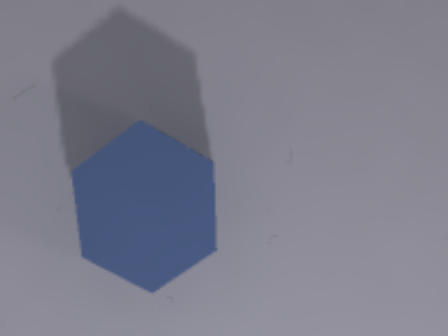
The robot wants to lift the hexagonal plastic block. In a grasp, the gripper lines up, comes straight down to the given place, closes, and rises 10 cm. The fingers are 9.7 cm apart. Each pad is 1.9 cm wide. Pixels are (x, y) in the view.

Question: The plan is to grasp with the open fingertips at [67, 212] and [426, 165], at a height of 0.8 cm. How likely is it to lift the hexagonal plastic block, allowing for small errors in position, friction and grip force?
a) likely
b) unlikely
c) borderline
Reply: a
